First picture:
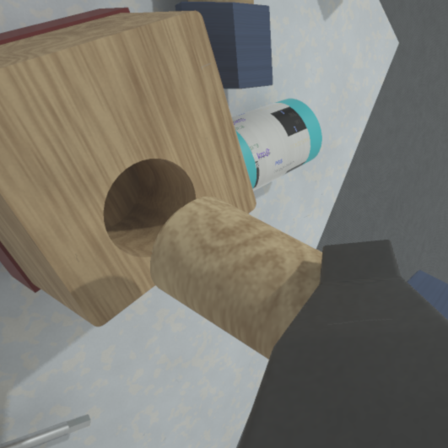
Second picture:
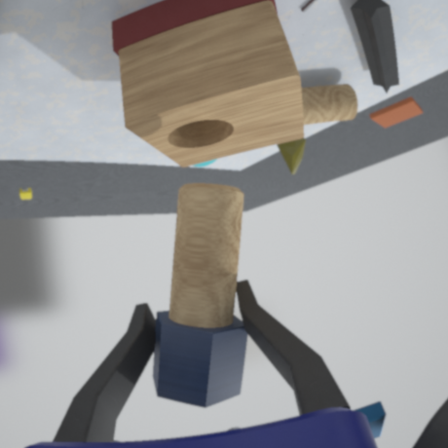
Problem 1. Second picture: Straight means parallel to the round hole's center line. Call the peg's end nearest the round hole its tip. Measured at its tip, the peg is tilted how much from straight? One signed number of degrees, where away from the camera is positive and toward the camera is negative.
-6°

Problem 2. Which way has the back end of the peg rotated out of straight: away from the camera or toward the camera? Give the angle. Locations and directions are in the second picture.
Away from the camera, 6°

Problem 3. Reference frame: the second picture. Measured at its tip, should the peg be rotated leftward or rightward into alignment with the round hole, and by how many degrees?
Leftward, 14°

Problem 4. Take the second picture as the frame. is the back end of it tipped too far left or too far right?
left

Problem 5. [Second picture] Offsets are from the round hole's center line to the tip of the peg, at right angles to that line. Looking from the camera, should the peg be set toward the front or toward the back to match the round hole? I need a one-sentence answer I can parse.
It should be set toward the back.

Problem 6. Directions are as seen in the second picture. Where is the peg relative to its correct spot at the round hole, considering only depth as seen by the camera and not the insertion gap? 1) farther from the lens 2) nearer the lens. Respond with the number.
2
